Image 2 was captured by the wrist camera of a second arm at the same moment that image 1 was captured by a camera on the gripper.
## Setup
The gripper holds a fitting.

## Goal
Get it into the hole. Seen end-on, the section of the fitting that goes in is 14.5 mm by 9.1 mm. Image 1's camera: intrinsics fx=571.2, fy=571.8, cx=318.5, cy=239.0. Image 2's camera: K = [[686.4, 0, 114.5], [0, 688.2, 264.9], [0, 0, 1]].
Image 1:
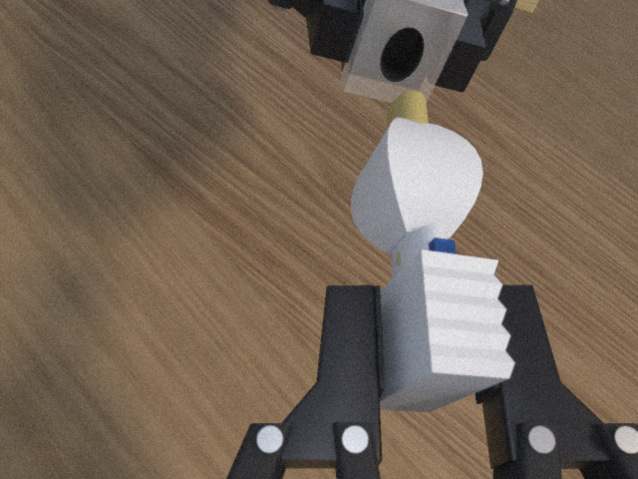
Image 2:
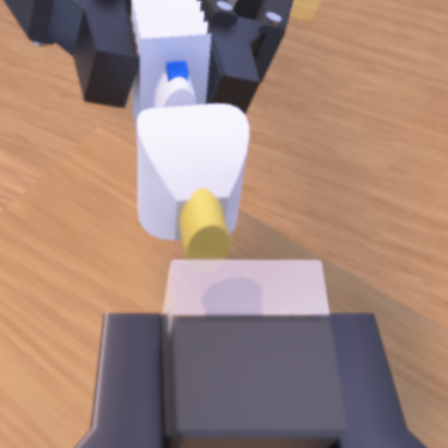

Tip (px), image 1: x=405, y=108
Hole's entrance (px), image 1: x=401, y=55
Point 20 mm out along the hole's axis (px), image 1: x=408, y=97
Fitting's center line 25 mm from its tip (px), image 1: x=412, y=189
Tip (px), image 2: x=208, y=249
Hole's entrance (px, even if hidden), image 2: x=231, y=297
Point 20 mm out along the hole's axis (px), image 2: x=224, y=203
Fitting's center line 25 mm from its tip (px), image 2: x=189, y=169
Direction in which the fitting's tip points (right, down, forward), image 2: [0.08, 0.74, -0.67]
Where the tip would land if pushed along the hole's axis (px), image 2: x=212, y=312
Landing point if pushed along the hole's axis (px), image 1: x=401, y=80
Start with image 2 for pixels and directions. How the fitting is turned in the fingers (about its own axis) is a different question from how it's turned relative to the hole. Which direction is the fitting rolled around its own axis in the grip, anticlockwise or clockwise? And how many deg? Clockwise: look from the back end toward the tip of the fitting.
Clockwise, 17°
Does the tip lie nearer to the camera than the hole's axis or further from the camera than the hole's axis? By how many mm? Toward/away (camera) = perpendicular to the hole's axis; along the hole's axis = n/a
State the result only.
Further, 7 mm
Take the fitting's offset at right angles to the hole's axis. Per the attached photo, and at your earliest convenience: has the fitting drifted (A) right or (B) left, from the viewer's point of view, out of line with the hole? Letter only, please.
B
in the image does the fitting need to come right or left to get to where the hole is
right
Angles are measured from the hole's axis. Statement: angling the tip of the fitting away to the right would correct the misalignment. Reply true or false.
false
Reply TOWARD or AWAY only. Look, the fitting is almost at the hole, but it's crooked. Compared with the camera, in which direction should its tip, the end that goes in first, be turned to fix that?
AWAY
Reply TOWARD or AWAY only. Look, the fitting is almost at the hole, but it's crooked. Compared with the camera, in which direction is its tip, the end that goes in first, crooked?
TOWARD
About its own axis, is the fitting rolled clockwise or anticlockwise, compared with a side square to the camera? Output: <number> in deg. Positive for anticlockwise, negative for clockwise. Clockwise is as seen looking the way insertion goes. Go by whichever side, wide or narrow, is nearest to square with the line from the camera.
13
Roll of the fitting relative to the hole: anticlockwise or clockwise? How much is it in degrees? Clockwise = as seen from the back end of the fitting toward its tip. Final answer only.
Clockwise, 1°
